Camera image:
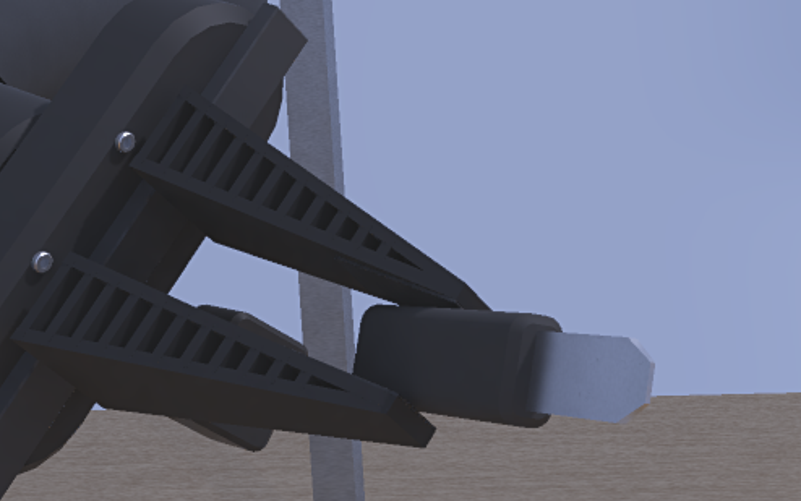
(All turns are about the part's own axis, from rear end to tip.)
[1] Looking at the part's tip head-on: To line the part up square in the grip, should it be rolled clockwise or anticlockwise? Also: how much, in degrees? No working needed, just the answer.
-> 24 deg clockwise
